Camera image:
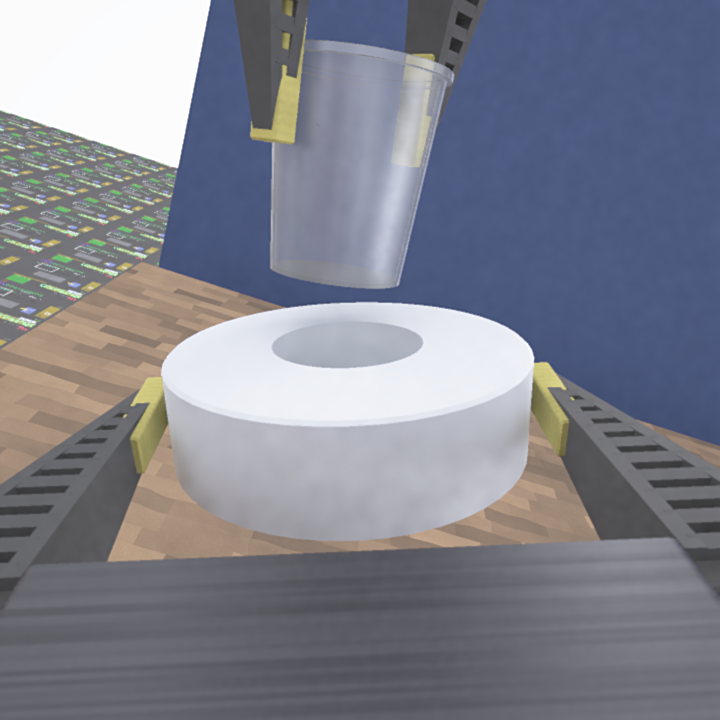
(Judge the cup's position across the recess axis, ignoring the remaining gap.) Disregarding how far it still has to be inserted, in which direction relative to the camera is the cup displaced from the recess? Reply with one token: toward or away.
away
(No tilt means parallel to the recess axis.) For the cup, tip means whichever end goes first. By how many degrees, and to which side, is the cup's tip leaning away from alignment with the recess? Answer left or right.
10 degrees, left
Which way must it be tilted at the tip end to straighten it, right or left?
right
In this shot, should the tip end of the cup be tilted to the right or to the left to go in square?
It should be tilted to the right.
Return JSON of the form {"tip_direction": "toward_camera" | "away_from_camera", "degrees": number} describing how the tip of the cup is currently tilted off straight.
{"tip_direction": "toward_camera", "degrees": 3}
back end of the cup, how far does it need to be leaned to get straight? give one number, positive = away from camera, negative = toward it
-3°
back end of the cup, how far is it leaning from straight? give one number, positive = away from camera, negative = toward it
+3°
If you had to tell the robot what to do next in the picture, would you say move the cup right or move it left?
I'd say move it right.
